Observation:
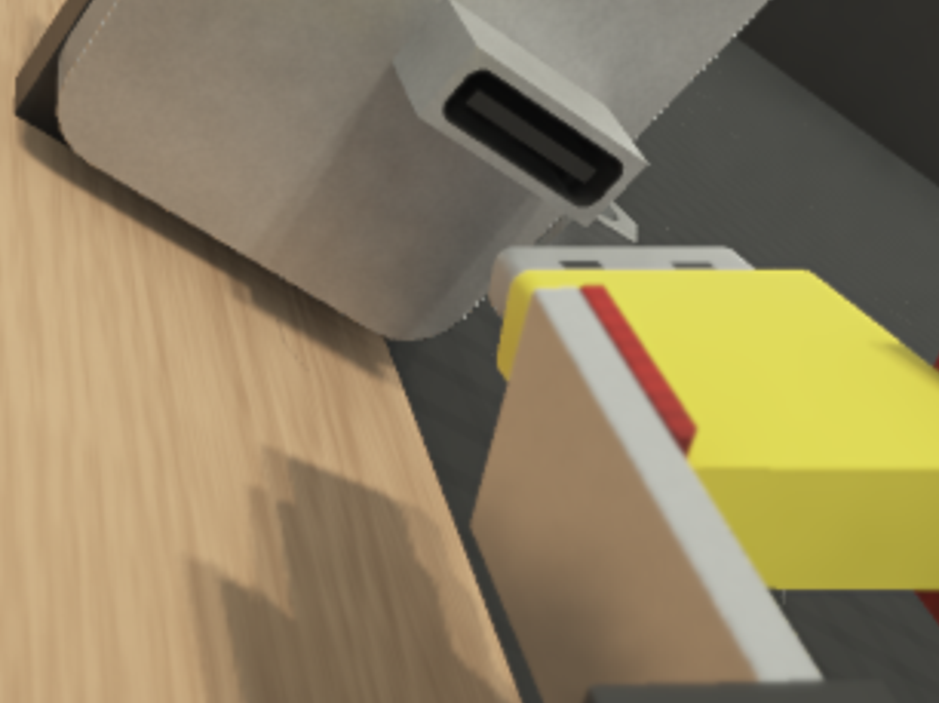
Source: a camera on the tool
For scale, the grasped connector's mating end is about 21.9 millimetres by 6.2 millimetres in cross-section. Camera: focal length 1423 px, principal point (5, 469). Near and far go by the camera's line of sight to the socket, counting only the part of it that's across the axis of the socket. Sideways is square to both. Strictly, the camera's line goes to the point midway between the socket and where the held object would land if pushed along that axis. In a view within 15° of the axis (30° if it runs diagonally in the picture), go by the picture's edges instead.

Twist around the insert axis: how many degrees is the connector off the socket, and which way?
32°, counterclockwise

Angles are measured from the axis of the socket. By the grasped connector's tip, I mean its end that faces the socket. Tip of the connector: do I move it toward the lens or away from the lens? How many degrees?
Toward the lens, 6°

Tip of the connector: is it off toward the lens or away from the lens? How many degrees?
Away from the lens, 6°

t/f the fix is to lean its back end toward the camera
false

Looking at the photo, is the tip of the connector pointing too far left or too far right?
It's pointing too far left.

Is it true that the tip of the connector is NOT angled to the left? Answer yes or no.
no

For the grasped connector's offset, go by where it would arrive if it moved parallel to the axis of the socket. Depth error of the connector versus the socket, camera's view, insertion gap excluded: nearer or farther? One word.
nearer
